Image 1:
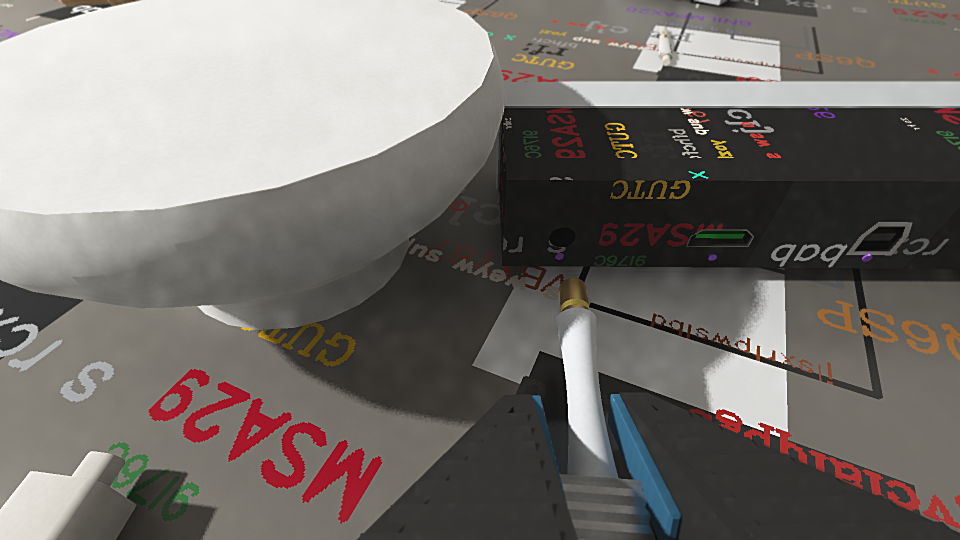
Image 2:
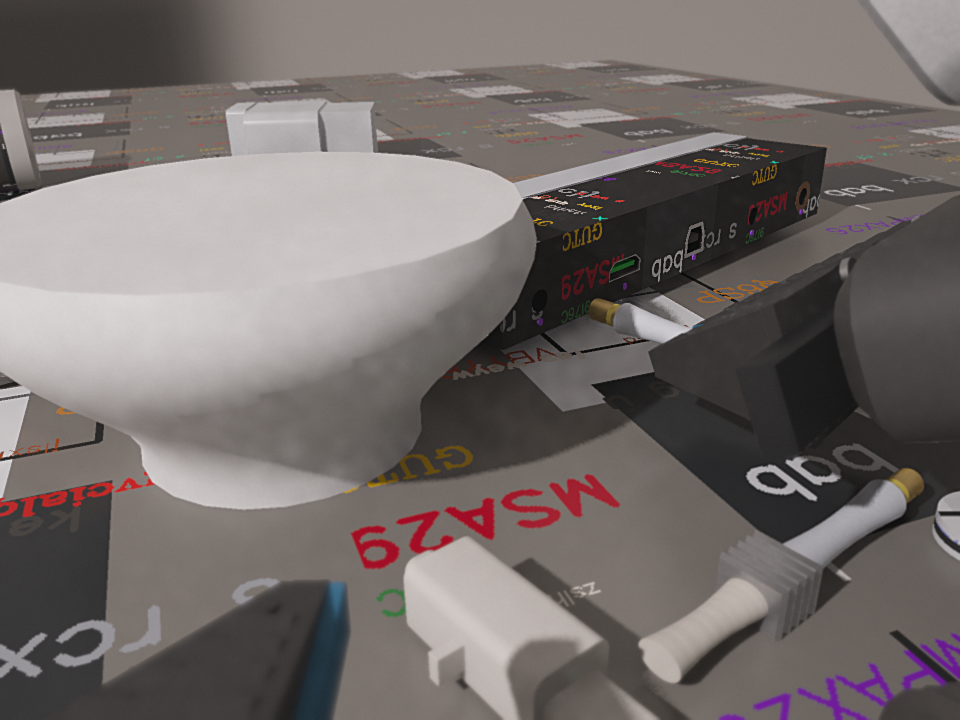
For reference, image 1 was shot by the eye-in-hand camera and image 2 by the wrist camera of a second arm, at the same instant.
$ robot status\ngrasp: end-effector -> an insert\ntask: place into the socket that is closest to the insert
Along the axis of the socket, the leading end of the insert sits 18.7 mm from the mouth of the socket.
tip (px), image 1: [572, 286]
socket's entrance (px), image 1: [562, 237]
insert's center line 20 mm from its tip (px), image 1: [581, 369]
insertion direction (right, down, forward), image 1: [0.02, -0.71, 0.70]
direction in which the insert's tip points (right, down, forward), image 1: [0.08, -0.70, 0.71]
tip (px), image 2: [595, 308]
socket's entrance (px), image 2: [539, 300]
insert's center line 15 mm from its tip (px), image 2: [644, 325]
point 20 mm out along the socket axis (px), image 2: [600, 320]
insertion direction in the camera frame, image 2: [-0.70, -0.28, 0.65]
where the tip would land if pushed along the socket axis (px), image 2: [538, 291]
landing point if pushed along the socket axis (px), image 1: [561, 228]
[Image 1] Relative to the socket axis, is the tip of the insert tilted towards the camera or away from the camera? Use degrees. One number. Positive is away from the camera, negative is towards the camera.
1.2
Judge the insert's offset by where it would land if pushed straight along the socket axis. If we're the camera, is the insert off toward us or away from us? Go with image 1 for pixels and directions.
toward us
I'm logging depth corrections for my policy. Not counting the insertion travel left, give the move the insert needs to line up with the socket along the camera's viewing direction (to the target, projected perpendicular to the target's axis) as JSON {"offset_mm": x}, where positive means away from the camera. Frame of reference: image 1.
{"offset_mm": 2.8}
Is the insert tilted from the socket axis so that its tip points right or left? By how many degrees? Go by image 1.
3.3 deg right
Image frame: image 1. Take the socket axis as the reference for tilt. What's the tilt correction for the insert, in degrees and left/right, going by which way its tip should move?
3.3° left
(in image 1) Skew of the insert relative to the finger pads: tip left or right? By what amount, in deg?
5.4 deg right
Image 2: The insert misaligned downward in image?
No
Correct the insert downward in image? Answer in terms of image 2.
Yes
